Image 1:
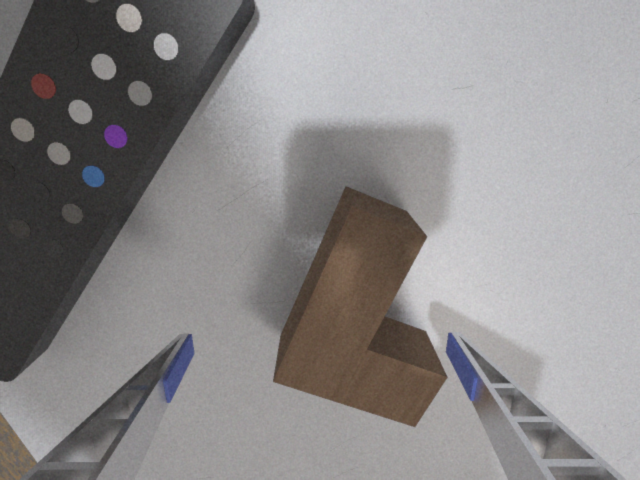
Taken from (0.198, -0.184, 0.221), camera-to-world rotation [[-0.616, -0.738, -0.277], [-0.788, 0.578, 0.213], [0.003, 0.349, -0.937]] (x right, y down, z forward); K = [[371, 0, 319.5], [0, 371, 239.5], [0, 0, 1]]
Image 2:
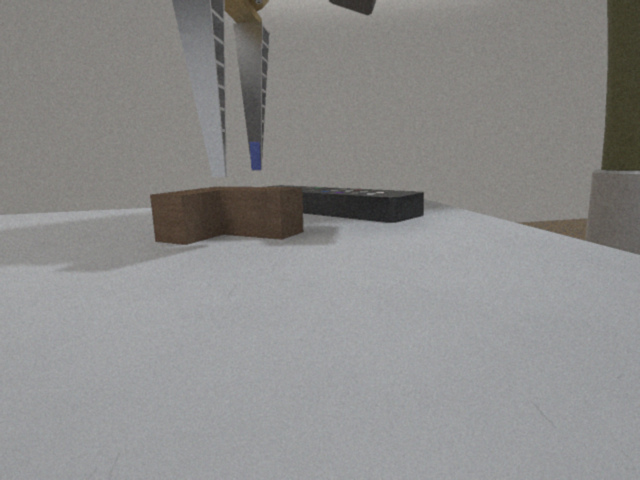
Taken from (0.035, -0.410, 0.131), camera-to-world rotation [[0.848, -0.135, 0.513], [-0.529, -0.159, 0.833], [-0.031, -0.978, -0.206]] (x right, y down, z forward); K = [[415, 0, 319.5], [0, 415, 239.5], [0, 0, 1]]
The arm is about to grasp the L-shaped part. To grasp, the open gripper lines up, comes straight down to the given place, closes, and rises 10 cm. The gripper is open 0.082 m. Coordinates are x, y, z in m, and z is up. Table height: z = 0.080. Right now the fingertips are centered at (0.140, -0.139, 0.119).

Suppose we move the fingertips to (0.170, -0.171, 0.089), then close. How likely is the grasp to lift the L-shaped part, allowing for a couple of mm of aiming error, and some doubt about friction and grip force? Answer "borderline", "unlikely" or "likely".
unlikely

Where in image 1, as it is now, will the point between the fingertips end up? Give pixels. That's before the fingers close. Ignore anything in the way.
(336, 190)

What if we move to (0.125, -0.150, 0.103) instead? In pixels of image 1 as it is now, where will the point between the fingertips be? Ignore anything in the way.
(368, 325)

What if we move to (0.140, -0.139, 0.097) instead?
(319, 307)

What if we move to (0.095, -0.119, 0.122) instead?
(352, 458)
